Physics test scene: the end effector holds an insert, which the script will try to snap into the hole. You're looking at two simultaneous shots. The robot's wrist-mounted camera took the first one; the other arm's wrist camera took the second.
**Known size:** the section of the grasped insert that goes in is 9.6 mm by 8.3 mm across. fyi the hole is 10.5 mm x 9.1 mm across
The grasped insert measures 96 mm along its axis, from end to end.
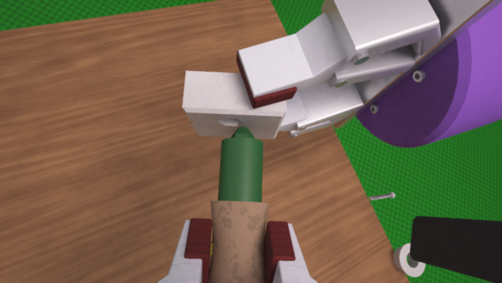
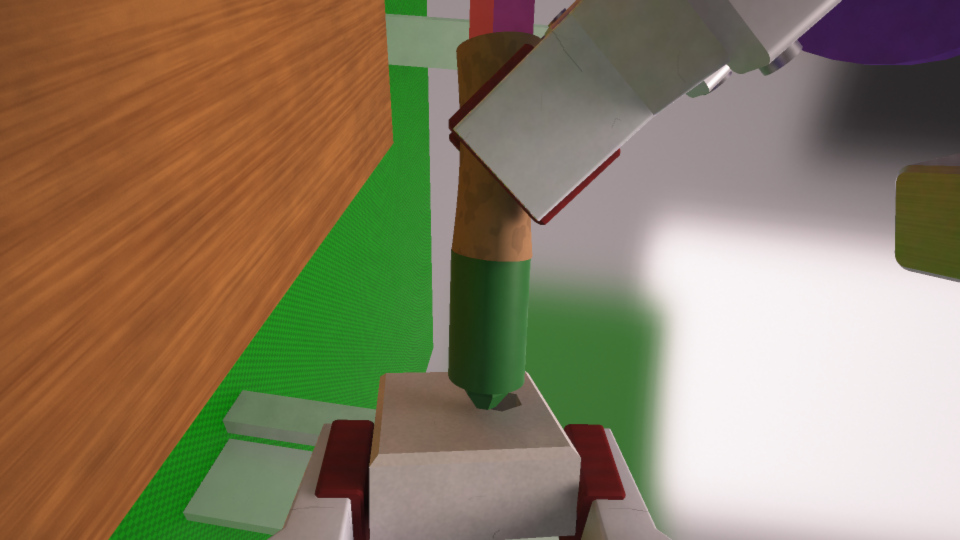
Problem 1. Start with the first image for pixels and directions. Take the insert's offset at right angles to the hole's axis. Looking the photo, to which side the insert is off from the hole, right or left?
Right

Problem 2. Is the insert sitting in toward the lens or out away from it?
out
